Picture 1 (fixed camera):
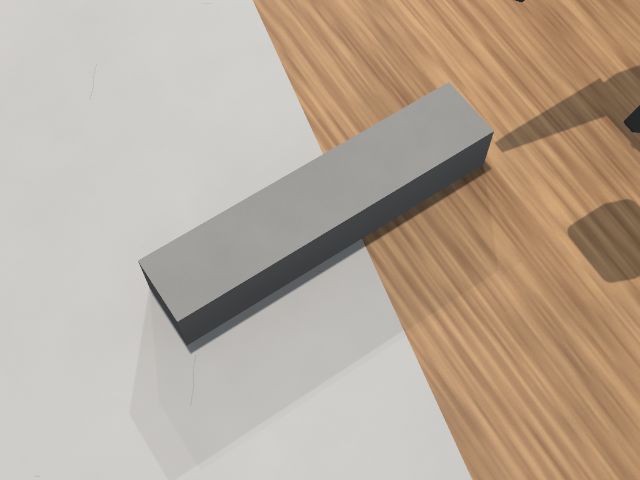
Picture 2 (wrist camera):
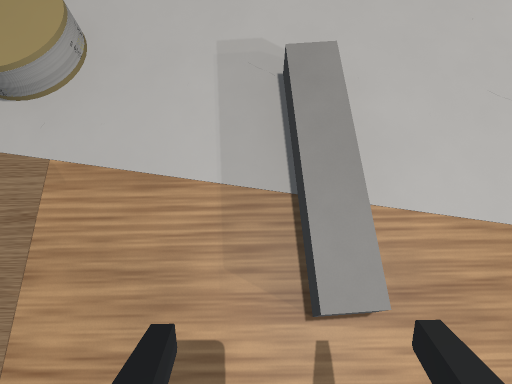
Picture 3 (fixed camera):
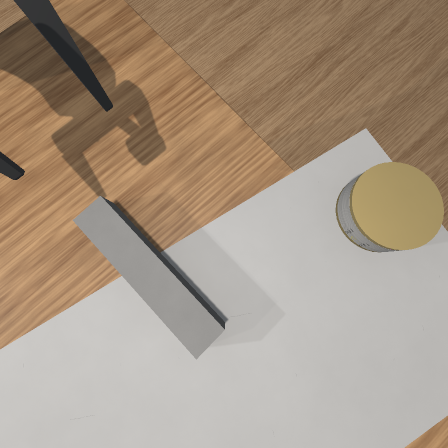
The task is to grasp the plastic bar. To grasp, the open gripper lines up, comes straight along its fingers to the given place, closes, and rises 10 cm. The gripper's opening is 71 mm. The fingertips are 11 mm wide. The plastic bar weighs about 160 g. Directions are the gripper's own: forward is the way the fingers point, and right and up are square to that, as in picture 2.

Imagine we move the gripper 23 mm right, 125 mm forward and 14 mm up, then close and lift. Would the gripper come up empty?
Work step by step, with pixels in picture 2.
Open fingertips: (254, 176) and (367, 174)
Their height above the table: 13 mm
Way in: clear.
The fingers overlap it by 26 mm from their tips.
Width at the pads: 34 mm
Once gripped, the pads press on it head-on.
Weight: about 160 g
Center of mass: (325, 167)
The pads can hold that.
Answer: No
